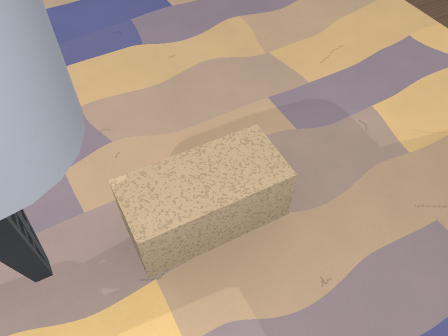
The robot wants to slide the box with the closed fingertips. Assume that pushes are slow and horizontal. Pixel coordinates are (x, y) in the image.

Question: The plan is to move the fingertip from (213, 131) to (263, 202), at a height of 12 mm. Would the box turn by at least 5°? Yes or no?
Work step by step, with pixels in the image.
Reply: In the image, it goes mostly down.
The center of mass is at (204, 198).
The push's line passes right of the center of mass.
Pushing down, right of the center of mass, turns it clockwise.
Answer: Yes
